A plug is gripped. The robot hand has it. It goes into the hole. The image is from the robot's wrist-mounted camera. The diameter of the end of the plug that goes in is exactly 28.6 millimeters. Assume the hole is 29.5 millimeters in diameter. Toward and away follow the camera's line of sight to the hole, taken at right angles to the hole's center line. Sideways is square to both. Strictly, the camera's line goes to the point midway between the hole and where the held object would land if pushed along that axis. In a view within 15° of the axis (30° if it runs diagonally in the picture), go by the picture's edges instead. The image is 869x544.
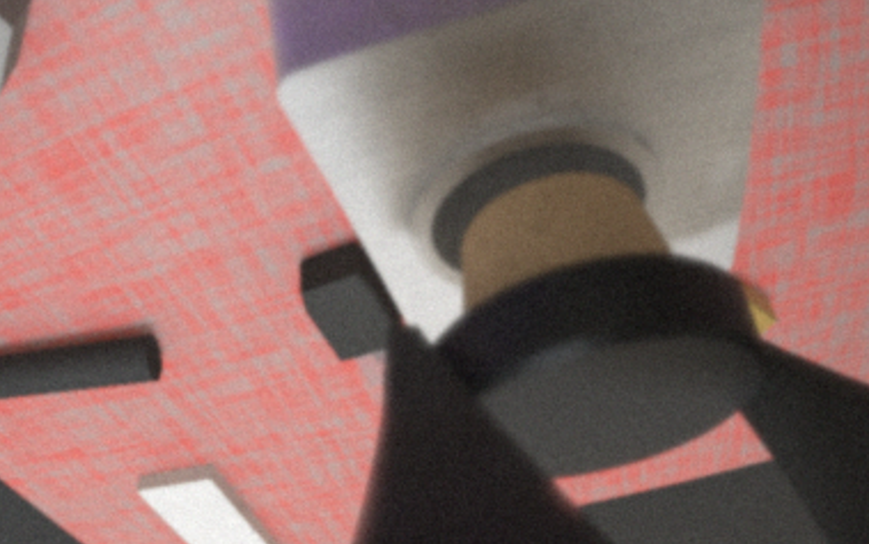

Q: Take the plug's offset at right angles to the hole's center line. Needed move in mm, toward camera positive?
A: -1.2 mm

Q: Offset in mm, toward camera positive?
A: 1.2 mm

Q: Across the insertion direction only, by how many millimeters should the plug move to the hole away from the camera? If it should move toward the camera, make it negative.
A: +1.2 mm

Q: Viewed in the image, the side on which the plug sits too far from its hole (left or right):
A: Right

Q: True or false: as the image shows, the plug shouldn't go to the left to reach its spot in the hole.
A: False

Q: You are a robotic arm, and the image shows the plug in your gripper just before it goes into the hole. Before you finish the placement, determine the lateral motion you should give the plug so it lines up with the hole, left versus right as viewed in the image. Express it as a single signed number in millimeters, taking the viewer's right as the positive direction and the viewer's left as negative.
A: -1.1 mm
